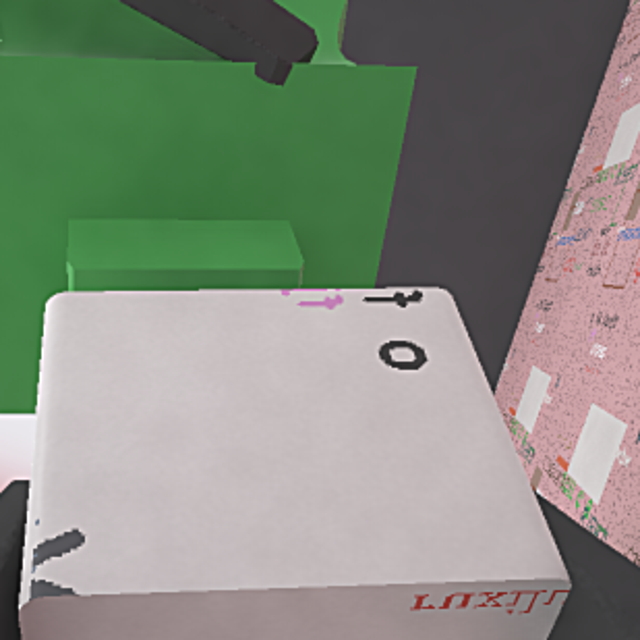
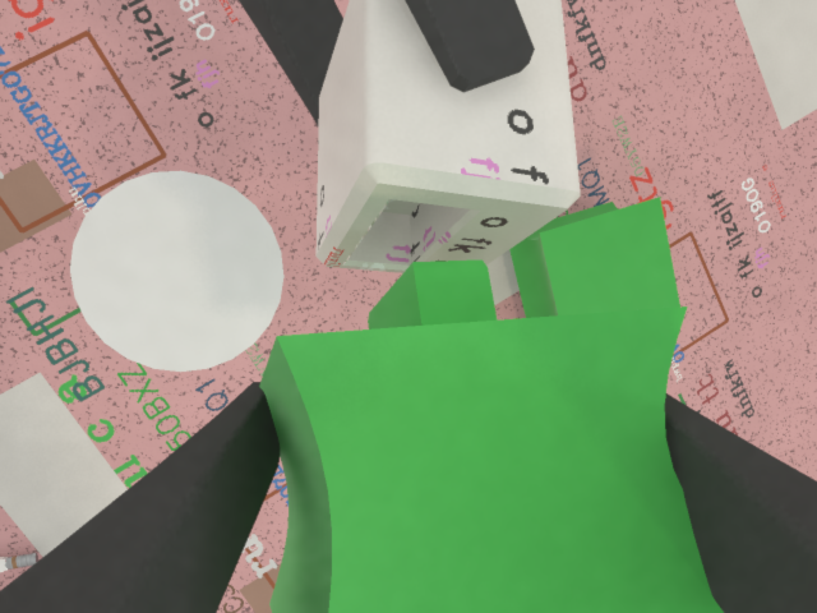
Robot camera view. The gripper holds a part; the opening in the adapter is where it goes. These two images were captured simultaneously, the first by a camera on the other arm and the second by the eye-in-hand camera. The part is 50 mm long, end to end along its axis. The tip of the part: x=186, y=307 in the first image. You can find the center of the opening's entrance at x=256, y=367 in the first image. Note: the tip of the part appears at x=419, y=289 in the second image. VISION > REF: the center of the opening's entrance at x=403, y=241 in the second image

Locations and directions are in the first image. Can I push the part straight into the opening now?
No. Swing the part's tail end 3° right and 6° towards the camera, pivoting on its tip. Move the part 8 mm right and 1 mm away from the camera. Then push it straight in.
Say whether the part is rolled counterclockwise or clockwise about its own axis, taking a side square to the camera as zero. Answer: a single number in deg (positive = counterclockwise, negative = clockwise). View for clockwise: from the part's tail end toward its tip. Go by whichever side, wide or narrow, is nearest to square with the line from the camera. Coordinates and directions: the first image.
11
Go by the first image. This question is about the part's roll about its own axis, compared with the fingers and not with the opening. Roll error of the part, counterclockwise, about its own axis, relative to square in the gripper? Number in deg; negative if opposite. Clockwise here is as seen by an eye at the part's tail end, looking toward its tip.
-17
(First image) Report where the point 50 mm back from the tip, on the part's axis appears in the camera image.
x=160, y=150
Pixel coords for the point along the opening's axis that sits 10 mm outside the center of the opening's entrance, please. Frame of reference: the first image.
x=248, y=314
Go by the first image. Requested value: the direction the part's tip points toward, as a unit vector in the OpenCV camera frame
[0.10, 0.59, -0.80]
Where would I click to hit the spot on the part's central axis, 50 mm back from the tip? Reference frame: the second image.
x=465, y=602
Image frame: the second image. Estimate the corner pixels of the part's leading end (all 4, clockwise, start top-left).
x=412, y=262, x=482, y=259, x=424, y=309, x=369, y=312
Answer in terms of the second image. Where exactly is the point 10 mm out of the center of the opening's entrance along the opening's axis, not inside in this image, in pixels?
x=404, y=292
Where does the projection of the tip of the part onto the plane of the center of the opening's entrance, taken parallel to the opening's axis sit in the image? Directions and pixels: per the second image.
x=417, y=226
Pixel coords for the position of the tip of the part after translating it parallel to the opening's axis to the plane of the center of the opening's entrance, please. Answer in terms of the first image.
x=191, y=368
